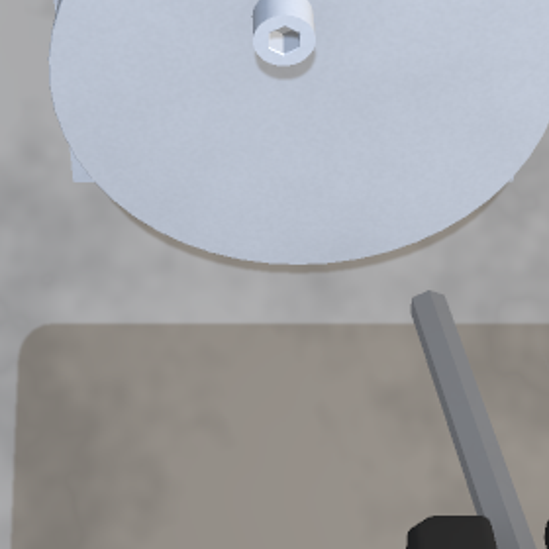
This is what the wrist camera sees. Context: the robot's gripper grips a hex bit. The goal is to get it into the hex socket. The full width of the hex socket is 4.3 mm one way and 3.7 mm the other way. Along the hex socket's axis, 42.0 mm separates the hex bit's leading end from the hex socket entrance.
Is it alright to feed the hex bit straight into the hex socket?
Not yet. Tilt the hex bit's back end 8° to the left, pivoting on its tip. Move the hex bit 12.1 mm to the left and 2.3 mm nearer to the camera. Then guide it straight in.
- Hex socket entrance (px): (284, 40)
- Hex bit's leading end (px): (426, 301)
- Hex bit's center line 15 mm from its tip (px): (471, 432)
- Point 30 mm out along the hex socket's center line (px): (293, 209)
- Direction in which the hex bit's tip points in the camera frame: [-0.13, -0.57, 0.81]
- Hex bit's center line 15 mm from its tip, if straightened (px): (448, 433)
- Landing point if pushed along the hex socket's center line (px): (383, 45)
